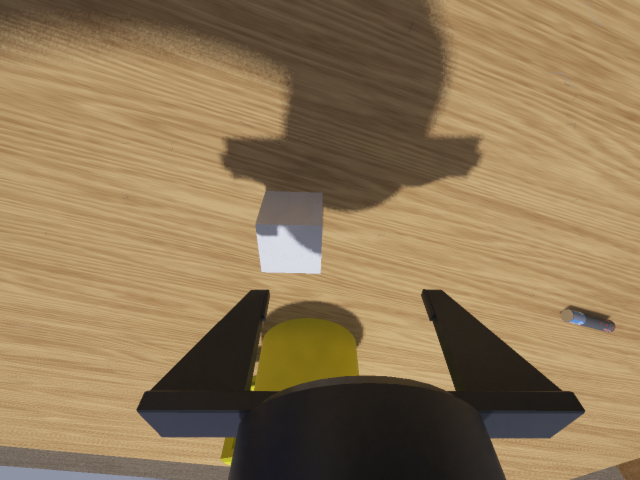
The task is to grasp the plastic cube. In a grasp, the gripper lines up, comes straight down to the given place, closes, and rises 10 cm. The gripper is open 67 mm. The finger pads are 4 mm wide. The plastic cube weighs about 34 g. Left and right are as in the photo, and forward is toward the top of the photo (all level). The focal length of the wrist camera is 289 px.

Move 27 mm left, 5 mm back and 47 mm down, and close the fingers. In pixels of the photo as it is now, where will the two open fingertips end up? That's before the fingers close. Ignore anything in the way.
(235, 235) and (350, 235)

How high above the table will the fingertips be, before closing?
17 mm

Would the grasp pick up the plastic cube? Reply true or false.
true

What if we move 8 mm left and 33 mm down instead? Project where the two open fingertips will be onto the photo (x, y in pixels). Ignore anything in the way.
(264, 244) and (390, 244)

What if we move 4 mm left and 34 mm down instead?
(270, 243) and (396, 243)

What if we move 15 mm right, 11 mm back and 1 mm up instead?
(303, 310) and (448, 310)

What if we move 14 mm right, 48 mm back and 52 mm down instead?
(309, 281) and (406, 281)

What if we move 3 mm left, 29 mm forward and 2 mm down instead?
(253, 239) and (428, 238)

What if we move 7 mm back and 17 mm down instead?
(276, 276) and (409, 275)

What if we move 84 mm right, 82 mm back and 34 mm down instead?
(407, 333) and (502, 333)
